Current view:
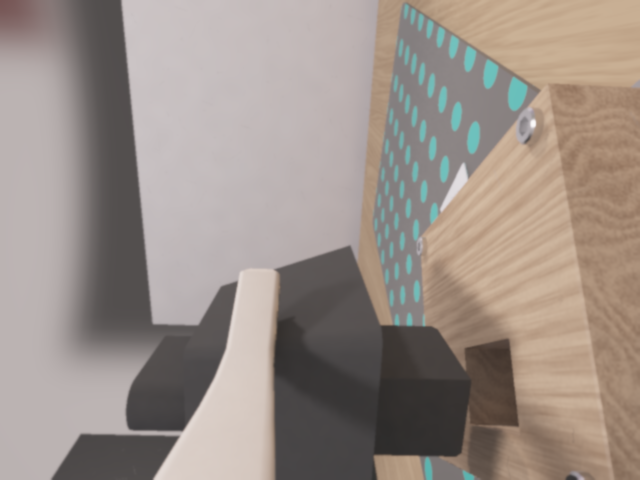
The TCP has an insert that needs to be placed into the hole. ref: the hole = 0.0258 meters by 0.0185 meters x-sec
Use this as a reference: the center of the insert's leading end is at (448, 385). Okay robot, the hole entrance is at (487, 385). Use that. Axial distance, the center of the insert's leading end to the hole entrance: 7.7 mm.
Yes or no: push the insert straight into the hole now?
No. Turn the insert 32 degrees anticlockwise, as seen from its back end. Move the insert 4.0 mm nearer to the camera. Then guide it straight in.
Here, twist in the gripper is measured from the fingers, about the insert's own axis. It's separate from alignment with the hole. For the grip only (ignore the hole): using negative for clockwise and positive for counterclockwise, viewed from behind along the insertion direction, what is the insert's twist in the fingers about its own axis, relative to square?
30°
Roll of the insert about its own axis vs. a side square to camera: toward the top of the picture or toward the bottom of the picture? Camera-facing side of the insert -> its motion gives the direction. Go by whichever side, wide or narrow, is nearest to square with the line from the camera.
Down
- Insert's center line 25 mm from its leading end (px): (341, 382)
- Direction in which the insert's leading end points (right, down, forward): [1.00, 0.04, 0.03]
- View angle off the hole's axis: 67 degrees
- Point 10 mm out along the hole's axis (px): (444, 384)
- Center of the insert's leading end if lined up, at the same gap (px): (454, 384)
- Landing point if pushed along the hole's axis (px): (481, 386)
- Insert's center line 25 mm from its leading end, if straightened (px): (341, 382)
